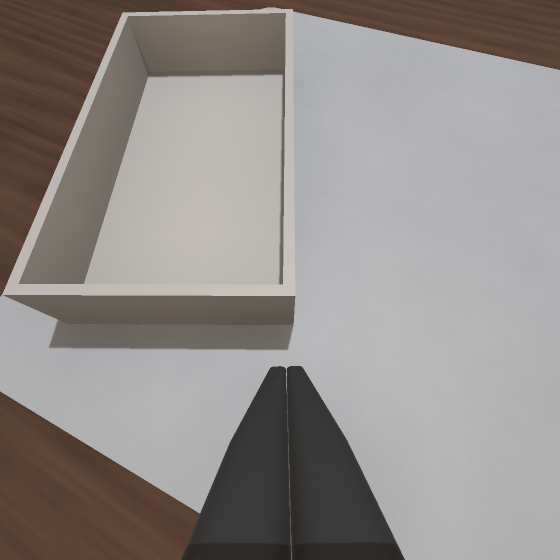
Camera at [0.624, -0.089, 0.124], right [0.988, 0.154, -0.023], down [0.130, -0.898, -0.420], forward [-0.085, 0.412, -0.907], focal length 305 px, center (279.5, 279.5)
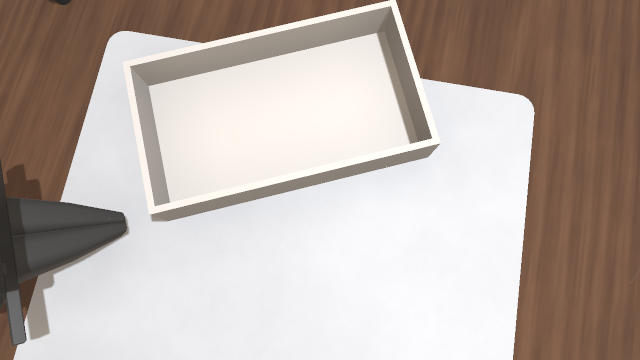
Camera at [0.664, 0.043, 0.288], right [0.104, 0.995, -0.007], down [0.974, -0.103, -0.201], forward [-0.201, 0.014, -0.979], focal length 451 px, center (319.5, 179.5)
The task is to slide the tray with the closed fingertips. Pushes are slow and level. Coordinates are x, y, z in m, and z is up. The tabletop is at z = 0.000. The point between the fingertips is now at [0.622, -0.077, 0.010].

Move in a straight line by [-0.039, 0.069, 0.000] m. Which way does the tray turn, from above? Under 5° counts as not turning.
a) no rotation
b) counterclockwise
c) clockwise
a

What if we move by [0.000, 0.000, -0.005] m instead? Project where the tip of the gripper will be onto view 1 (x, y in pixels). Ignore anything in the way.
[286, 384]

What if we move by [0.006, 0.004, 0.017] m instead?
[307, 366]
